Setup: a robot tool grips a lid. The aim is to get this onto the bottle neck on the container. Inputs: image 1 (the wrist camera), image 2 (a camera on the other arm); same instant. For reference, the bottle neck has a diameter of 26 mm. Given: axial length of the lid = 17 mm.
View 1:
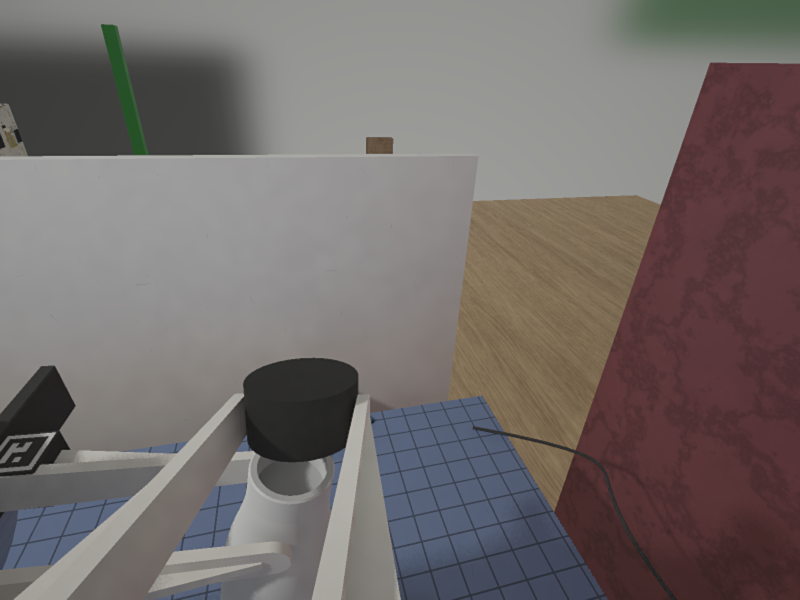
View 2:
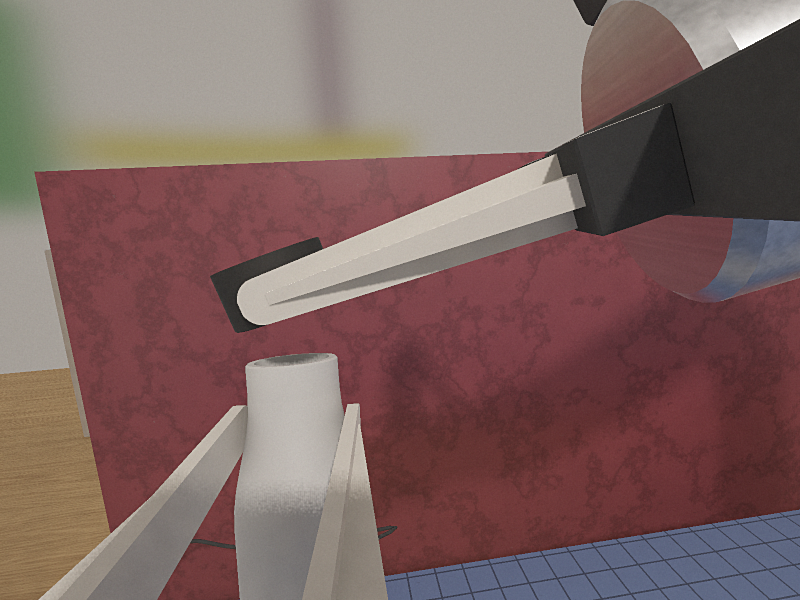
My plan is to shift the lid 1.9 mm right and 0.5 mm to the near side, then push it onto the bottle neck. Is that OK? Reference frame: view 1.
No. That move goes the wrong way. Tilt the lid's back end 10° right and 16° to the near side, pivoting on its leading end. Move the lid 1.9 mm left and 0.5 mm to the near side. Then slide it straight on.
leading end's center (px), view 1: [304, 431]
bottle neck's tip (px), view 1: [292, 465]
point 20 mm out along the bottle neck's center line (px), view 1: [300, 417]
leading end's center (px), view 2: [288, 310]
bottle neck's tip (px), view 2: [292, 359]
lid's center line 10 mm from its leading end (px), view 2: [275, 278]
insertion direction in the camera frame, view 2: [0.07, 1.00, 0.01]
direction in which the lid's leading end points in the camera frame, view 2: [0.34, 0.92, 0.17]
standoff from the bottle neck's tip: 14.3 mm
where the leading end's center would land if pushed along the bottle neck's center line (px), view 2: [292, 358]
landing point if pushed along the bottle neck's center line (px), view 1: [299, 464]
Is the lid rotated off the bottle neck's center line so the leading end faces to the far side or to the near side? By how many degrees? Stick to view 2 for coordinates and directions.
5° to the far side
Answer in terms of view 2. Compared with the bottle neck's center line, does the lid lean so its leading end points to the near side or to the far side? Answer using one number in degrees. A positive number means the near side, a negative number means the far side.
-5
